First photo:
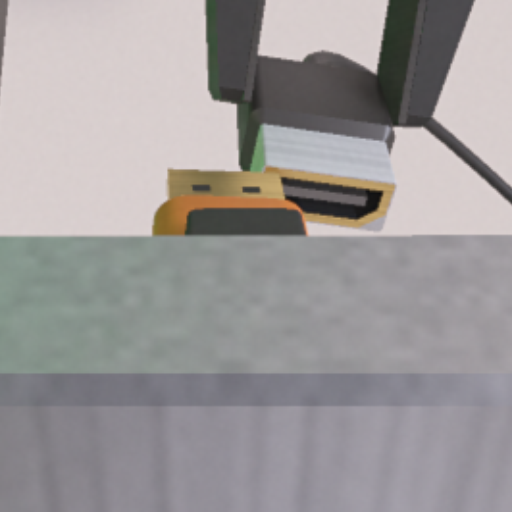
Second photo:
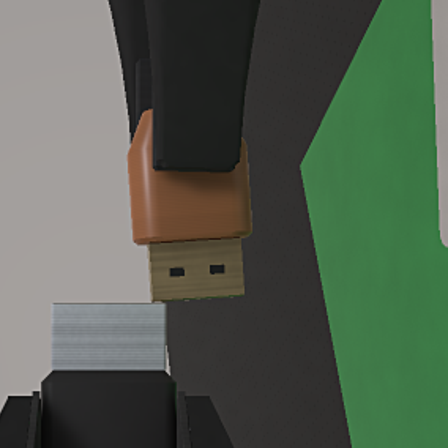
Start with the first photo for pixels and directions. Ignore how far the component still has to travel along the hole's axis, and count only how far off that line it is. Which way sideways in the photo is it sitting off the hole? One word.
left

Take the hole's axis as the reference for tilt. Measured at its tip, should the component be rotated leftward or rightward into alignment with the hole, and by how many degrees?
Rightward, 4°

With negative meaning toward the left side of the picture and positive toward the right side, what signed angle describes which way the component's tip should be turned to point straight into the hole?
+4°

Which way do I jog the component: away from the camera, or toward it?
away

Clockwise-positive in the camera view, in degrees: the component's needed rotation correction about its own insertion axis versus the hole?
4°

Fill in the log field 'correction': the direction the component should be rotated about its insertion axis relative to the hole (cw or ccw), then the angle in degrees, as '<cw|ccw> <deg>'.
cw 4

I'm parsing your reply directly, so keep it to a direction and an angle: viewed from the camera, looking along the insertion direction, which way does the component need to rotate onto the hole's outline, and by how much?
clockwise 4°
